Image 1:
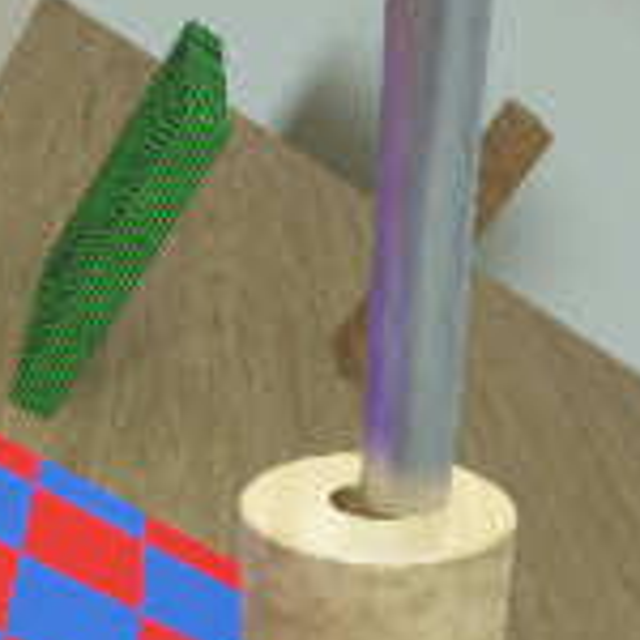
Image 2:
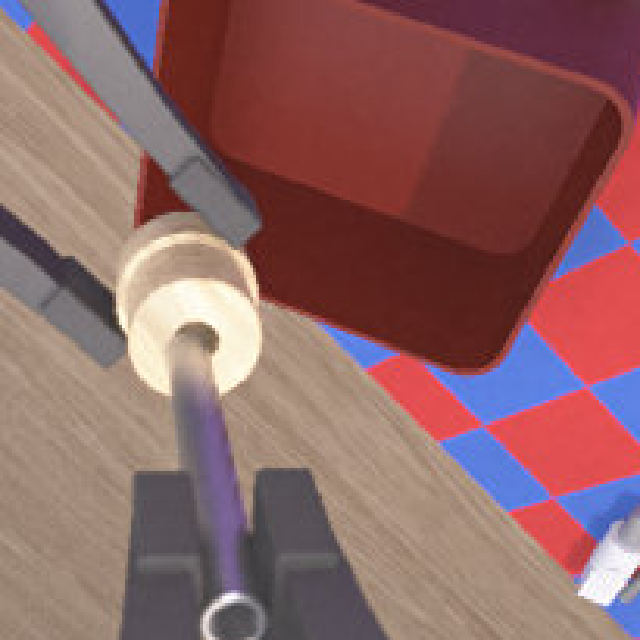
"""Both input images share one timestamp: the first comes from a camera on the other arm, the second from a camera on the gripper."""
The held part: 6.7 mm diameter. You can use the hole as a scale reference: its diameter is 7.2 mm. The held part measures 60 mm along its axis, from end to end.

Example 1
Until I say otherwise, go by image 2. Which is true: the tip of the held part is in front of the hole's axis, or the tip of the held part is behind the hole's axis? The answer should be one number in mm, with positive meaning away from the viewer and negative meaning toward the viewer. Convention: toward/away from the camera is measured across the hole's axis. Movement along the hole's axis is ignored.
1.3
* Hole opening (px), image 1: (377, 500)
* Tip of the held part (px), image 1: (404, 498)
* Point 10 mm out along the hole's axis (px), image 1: (385, 369)
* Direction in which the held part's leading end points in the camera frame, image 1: [-0.01, 0.91, 0.42]
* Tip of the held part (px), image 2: (186, 352)
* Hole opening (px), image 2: (195, 342)
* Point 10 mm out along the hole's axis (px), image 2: (201, 372)
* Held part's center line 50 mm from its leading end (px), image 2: (223, 560)
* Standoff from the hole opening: 0.2 mm
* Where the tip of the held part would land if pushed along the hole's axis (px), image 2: (186, 351)
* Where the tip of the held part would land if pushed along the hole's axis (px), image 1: (404, 499)
